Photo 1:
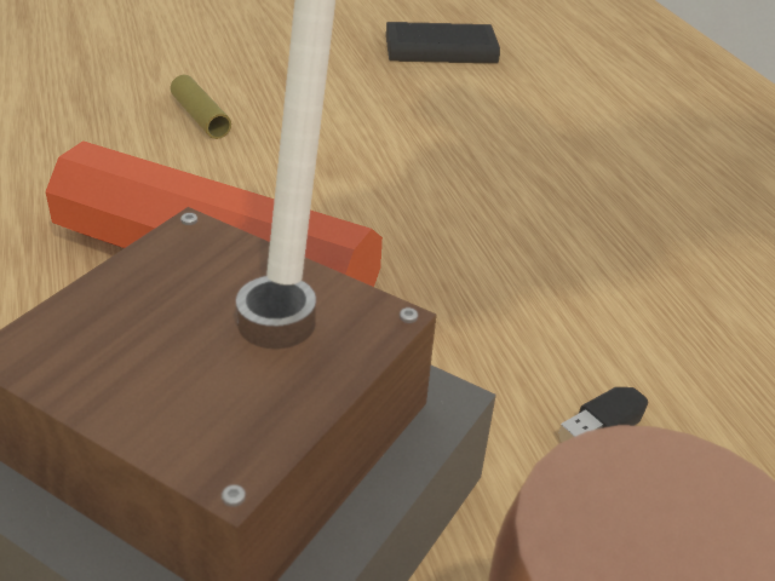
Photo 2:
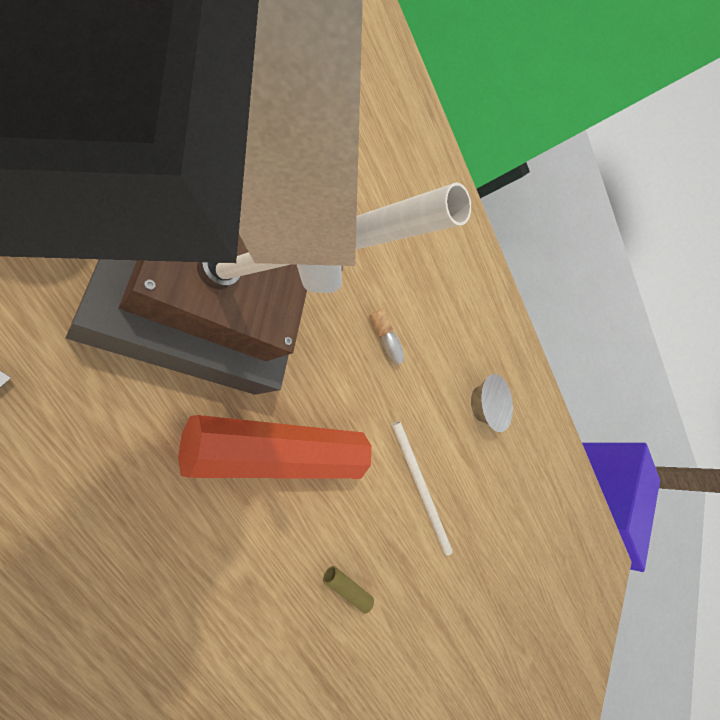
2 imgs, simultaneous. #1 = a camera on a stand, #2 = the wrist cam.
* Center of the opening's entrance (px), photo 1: [276, 299]
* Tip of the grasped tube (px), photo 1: [284, 276]
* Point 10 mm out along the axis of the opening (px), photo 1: [275, 268]
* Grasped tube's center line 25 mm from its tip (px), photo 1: [294, 184]
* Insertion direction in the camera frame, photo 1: [-0.05, 0.78, 0.63]
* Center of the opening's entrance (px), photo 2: [222, 266]
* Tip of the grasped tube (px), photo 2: [224, 270]
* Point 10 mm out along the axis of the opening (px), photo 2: [230, 259]
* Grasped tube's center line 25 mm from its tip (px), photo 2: [243, 264]
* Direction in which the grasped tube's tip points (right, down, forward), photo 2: [-0.63, -0.08, 0.77]
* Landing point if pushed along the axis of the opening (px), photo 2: [220, 273]
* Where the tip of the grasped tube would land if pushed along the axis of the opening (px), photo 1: [284, 290]

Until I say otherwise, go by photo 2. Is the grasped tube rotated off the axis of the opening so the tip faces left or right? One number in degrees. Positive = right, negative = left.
1

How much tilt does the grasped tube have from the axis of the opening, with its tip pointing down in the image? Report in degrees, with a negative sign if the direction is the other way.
-13

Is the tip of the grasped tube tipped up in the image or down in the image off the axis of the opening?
Up

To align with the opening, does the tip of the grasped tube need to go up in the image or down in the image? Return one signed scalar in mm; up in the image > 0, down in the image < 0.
4.0

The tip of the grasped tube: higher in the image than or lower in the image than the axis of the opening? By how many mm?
4.0 mm lower

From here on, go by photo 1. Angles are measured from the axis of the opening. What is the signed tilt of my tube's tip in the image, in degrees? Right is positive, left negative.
-7°
